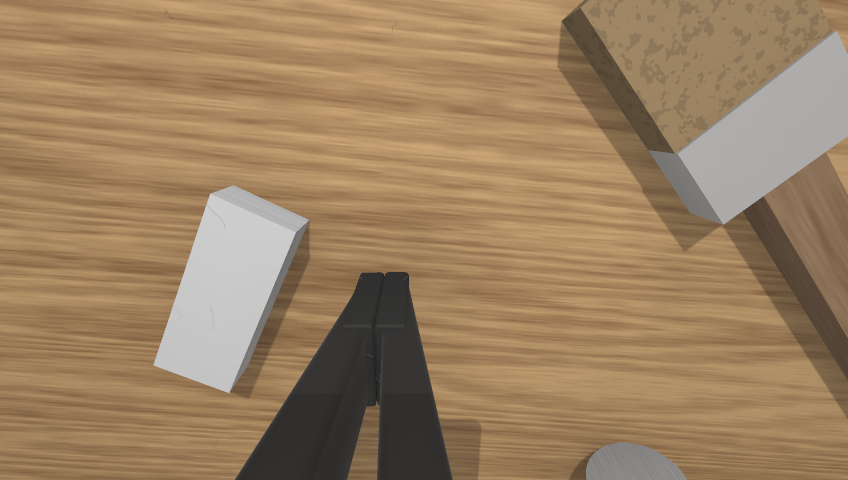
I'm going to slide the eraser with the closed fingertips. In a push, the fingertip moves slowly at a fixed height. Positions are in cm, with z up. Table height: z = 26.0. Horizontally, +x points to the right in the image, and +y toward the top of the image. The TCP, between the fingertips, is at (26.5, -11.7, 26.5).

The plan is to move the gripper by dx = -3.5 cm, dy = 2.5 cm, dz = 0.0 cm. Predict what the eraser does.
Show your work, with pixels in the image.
The push goes from (385, 305) to (265, 232).
In the image, it goes mostly left.
The center of mass is at (231, 292).
The push's line passes above the center of mass.
Pushing left, above the center of mass, turns it counterclockwise.
Answer: It slides, and turns counterclockwise by about 30° (seen from above).

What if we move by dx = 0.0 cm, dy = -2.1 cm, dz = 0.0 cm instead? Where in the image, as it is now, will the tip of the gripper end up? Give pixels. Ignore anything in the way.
(387, 360)

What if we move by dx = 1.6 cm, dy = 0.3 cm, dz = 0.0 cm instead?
(435, 295)

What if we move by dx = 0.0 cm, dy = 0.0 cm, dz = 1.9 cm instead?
(380, 338)
